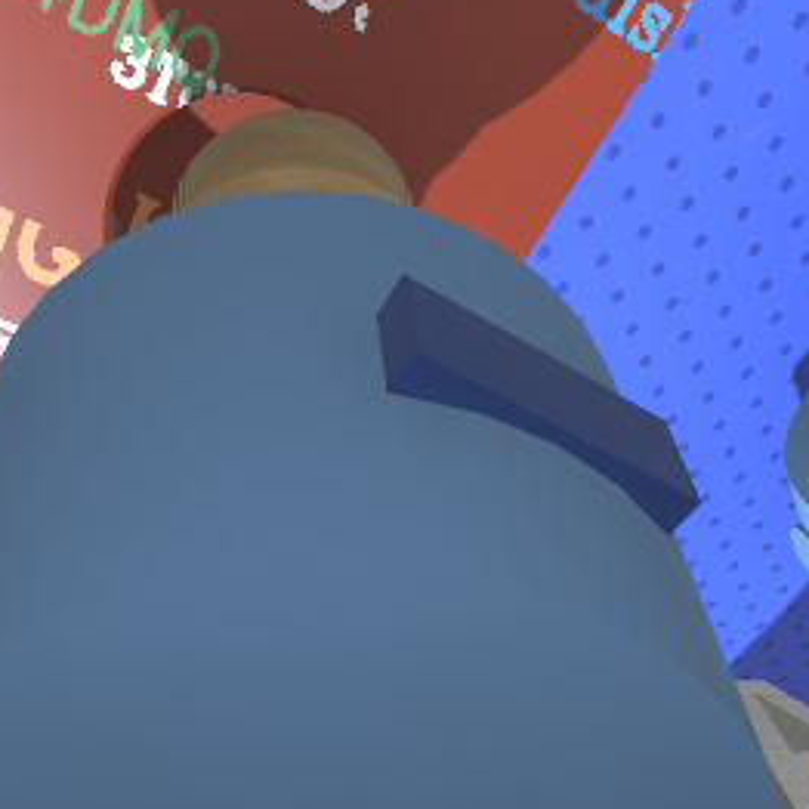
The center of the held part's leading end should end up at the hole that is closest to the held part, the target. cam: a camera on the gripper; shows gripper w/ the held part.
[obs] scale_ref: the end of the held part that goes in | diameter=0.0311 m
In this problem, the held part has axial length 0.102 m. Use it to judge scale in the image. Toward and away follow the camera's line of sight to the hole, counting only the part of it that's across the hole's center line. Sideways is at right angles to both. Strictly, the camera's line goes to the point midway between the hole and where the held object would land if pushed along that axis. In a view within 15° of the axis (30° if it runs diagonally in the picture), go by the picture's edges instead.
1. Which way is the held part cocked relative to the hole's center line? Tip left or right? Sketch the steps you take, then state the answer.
Tip at [292, 237]
50 mm back along its center line: [298, 461]
If it were straight, that would be at [392, 449]
The difference has a component of 90.4 px left
At about 10.48 px/mm, that's 90.4 / 10.48 = 8.6 mm
Its rear end leans asin(8.6 / 50) = 10° that way, so its tip points right
Final answer: right

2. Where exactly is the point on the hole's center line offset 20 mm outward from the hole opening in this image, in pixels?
[263, 302]

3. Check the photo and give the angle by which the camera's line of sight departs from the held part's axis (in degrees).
23°
